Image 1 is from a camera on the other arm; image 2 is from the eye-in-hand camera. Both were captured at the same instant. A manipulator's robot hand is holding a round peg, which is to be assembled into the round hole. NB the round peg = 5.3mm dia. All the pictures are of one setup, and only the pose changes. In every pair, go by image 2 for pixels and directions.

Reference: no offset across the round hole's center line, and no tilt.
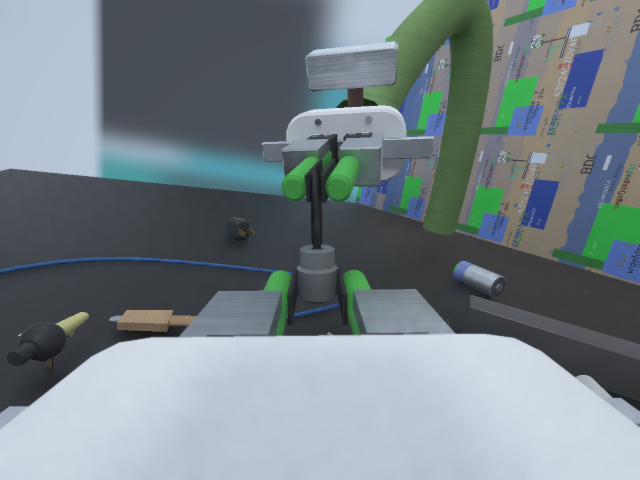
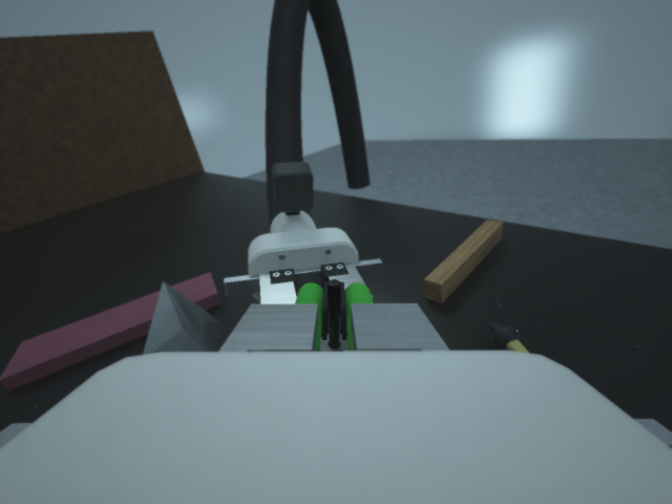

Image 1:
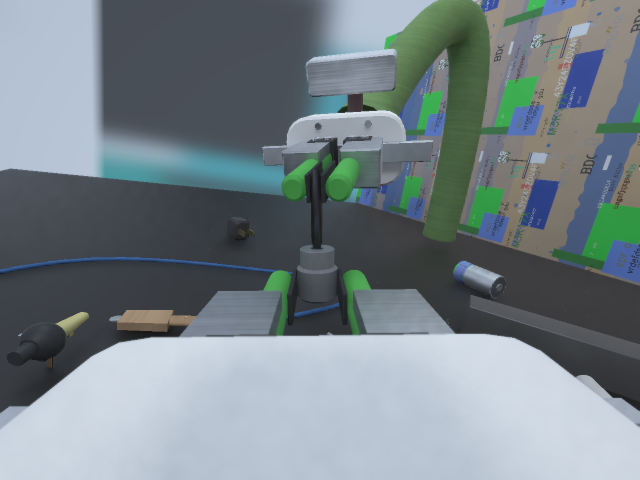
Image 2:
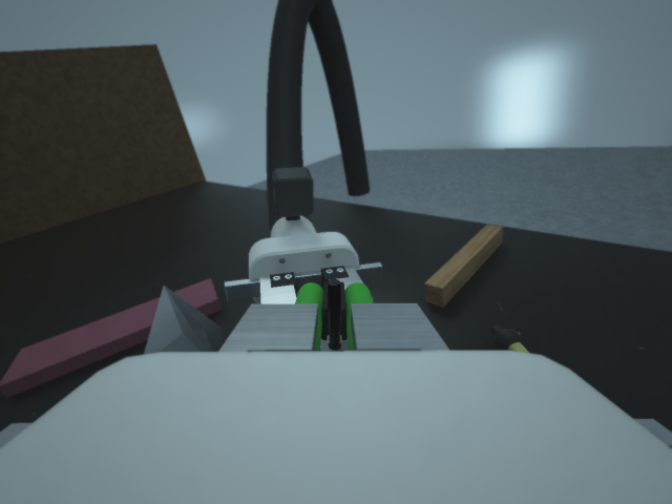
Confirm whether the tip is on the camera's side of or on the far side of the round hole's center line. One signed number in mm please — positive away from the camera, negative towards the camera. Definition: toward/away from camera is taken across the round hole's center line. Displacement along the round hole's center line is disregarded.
0.0

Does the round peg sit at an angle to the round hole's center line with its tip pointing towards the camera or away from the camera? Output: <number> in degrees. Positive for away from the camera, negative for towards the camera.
0

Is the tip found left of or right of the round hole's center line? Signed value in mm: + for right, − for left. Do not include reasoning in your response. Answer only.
0.0

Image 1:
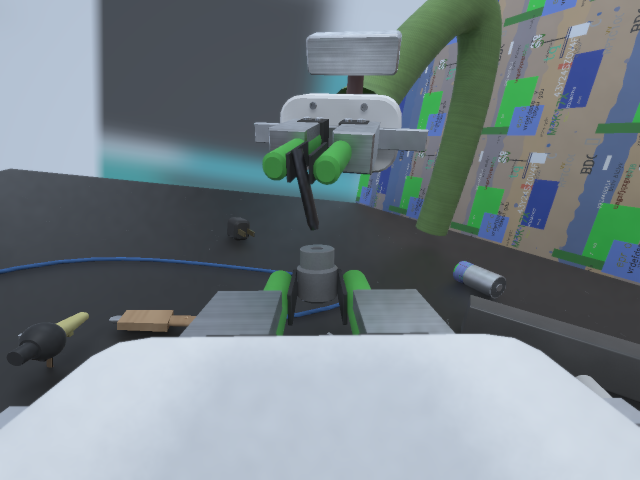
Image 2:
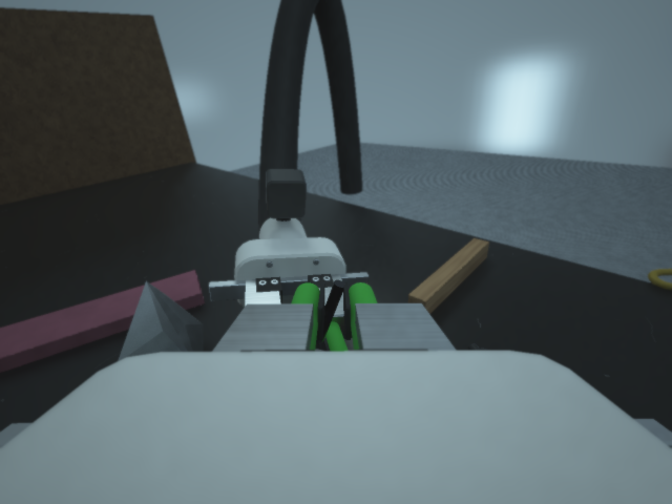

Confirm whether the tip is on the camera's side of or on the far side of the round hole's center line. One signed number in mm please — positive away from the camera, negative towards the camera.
3.4

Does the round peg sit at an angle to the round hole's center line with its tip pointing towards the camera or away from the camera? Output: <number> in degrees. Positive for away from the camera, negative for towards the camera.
0

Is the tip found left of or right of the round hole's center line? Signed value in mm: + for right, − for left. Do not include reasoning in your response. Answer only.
0.2

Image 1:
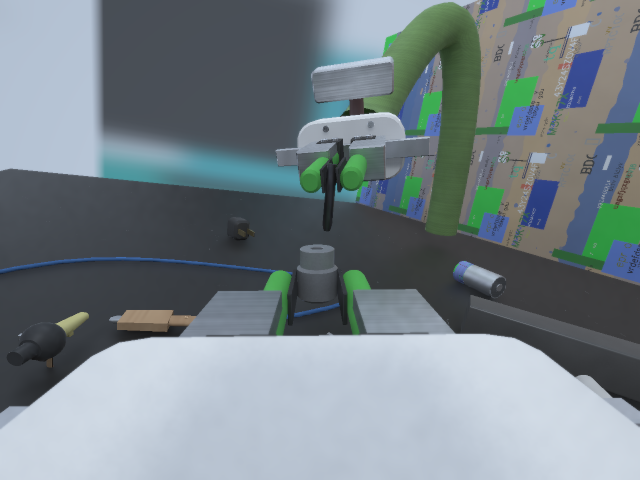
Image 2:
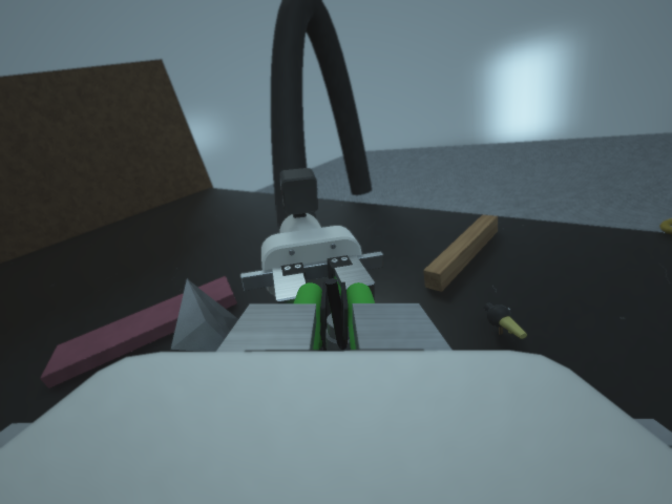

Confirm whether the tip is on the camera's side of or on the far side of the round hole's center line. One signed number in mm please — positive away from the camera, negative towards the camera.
-26.1

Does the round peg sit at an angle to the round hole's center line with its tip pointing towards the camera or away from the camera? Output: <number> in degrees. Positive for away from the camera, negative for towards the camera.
-4

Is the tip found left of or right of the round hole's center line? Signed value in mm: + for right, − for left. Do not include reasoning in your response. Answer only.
0.3

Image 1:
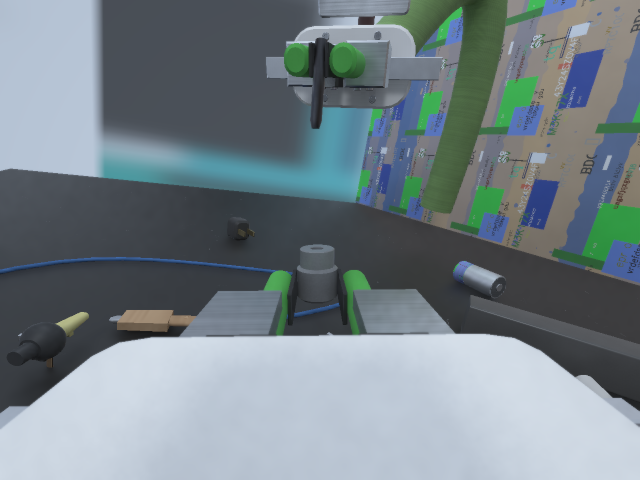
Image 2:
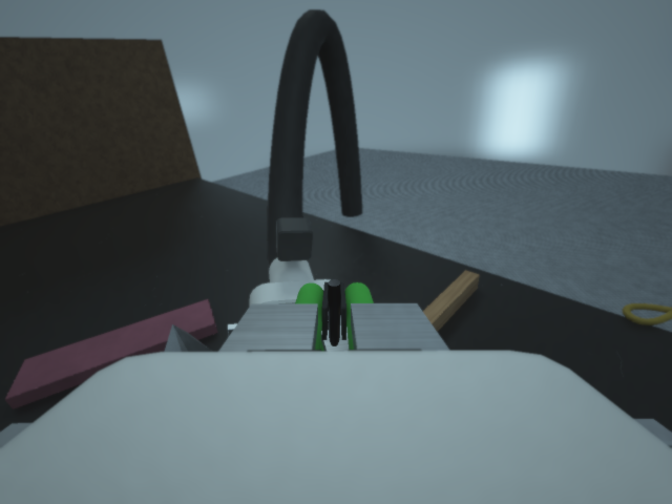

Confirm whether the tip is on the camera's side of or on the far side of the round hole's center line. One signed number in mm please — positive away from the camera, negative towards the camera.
-5.4

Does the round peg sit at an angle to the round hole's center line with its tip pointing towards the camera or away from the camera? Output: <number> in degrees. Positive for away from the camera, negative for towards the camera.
1

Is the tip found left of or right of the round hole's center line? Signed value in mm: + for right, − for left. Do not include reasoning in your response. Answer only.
2.0
